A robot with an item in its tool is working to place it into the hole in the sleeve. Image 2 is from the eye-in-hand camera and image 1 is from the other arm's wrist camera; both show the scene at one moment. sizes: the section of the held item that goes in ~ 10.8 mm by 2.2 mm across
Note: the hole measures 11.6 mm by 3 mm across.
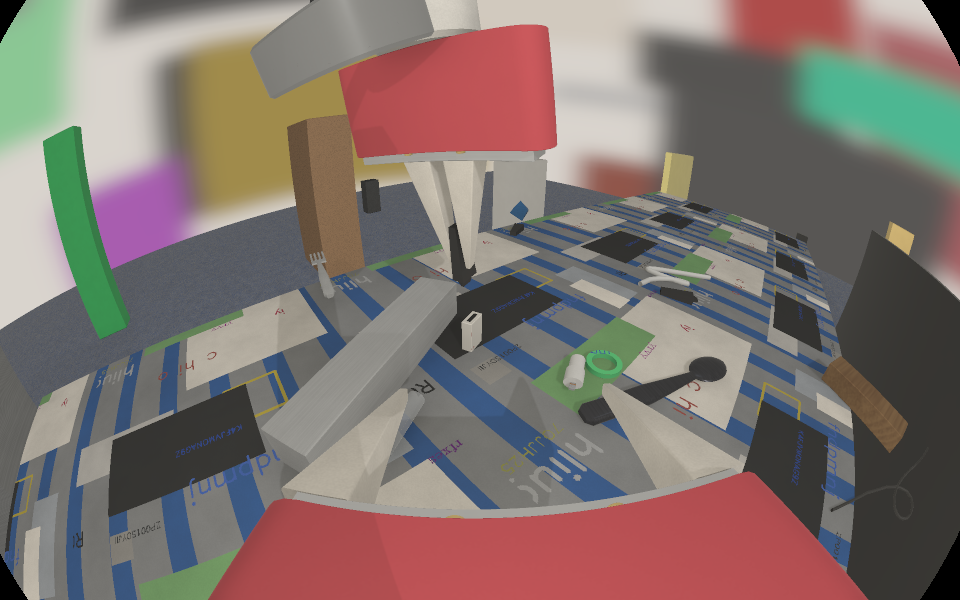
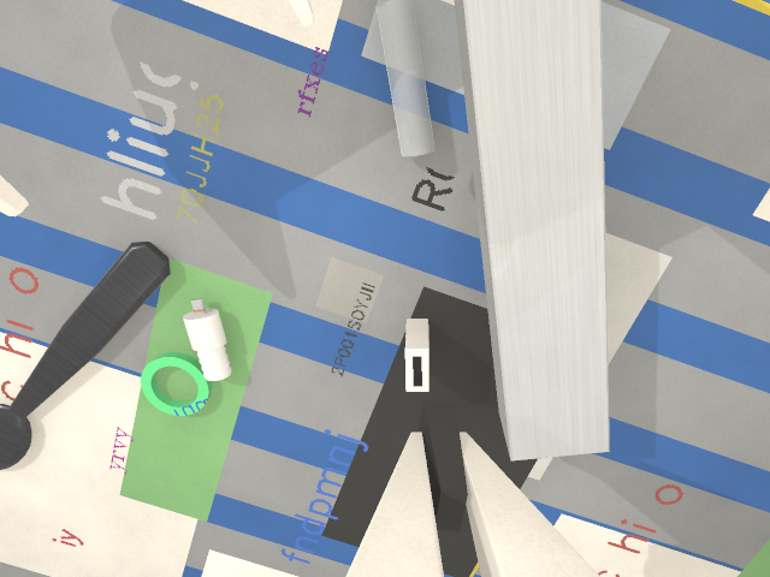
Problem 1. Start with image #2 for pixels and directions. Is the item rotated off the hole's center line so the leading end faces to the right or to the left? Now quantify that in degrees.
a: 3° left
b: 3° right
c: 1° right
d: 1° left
a

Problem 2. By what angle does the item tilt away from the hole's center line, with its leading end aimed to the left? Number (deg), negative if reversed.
+3

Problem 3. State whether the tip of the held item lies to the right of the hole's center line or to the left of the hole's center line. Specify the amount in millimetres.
Right, 4.6 mm

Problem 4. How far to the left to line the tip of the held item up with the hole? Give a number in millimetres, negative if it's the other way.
+4.6

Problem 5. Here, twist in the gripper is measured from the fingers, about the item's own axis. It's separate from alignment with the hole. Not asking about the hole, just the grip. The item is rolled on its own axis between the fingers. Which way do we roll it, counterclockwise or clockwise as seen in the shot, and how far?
Counterclockwise, 10°

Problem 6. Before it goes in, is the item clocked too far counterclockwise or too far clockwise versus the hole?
clockwise

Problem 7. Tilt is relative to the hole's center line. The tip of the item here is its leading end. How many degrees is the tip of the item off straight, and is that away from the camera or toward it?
10°, away from the camera

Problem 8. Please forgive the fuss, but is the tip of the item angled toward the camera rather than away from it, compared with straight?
No

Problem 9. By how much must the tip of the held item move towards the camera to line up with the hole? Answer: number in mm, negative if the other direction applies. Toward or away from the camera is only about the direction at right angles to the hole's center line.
0.0

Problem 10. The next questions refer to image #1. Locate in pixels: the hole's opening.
x=472, y=317

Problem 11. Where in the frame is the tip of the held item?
x=466, y=283

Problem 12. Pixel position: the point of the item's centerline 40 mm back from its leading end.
x=457, y=230

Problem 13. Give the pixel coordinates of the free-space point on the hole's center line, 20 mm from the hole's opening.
x=472, y=292

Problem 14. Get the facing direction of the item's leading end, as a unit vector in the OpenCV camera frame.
[0.12, 0.79, 0.59]

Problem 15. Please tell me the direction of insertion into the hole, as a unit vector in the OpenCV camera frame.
[-0.01, 0.87, 0.49]

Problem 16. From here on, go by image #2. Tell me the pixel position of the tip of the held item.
x=433, y=417

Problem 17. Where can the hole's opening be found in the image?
x=417, y=371

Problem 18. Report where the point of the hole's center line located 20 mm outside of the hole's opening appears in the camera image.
x=417, y=405

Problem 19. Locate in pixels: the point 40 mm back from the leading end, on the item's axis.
x=448, y=500

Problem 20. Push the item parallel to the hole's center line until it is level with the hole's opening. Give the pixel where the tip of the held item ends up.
x=431, y=371

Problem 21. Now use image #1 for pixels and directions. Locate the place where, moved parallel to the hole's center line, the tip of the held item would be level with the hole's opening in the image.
x=466, y=315

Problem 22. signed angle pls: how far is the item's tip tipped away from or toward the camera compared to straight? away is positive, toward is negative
+7°
